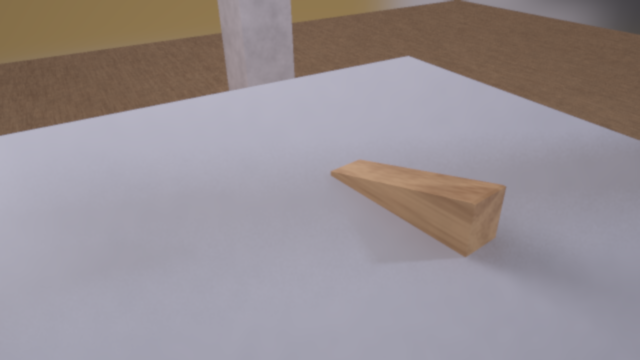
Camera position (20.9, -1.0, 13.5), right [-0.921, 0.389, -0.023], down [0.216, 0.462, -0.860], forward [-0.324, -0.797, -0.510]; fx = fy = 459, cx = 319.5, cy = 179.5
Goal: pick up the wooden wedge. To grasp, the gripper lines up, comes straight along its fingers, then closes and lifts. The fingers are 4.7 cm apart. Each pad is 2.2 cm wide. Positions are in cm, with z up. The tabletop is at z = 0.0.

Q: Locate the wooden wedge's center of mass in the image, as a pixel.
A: (424, 197)
